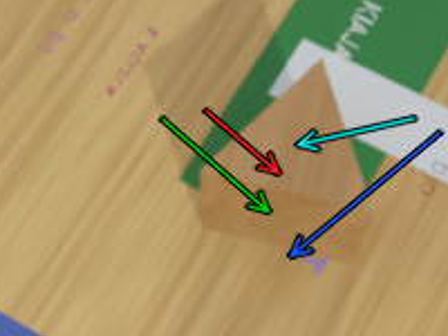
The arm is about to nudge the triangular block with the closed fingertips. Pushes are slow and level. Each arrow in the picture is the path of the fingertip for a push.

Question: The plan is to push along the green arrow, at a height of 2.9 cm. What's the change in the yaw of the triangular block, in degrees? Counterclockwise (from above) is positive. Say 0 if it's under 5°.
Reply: 52
